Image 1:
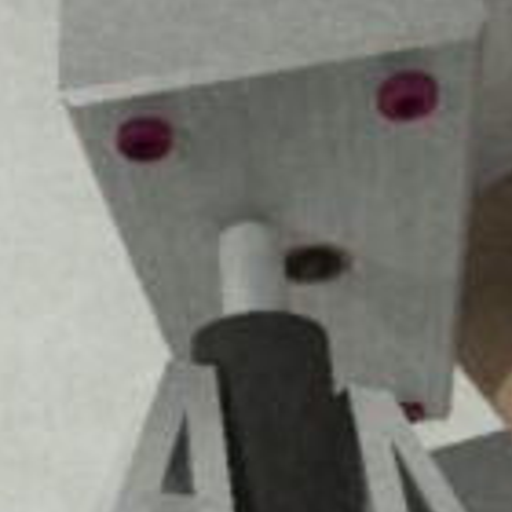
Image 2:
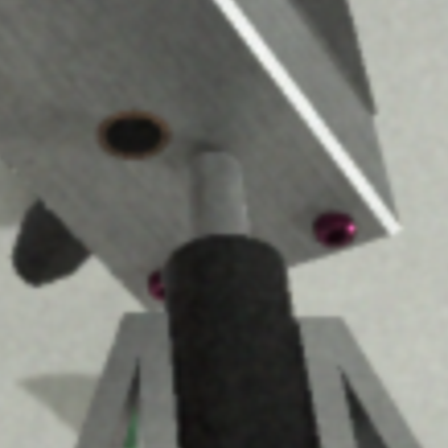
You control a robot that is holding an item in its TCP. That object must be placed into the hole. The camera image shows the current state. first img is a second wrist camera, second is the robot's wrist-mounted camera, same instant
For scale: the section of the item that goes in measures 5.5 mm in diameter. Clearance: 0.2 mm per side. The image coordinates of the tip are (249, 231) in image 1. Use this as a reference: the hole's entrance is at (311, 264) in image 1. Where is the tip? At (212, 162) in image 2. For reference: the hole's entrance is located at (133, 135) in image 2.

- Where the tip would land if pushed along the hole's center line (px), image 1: (249, 230)
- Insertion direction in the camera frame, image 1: [0.01, -0.84, 0.54]
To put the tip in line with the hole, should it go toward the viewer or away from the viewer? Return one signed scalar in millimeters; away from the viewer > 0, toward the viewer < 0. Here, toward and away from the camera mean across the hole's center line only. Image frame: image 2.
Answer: -4.5
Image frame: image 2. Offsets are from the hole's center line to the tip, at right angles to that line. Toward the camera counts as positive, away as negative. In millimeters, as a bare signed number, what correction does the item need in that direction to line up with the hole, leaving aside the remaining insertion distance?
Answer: 4.5
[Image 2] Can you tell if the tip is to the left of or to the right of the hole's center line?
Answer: Right
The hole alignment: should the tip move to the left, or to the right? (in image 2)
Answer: Left
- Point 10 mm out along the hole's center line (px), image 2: (138, 235)
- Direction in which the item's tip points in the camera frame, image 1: [0.02, -0.86, 0.52]
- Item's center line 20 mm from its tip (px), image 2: (236, 380)
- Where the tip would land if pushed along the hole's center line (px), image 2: (211, 160)
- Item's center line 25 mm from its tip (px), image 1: (272, 507)
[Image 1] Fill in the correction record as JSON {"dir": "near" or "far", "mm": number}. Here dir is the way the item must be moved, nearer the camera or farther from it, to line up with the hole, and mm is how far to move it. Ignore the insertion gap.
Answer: {"dir": "far", "mm": 7.1}
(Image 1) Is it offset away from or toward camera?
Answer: Toward
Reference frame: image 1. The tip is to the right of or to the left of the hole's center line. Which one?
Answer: Left
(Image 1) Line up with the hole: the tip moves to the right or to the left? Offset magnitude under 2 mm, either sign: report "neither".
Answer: Right
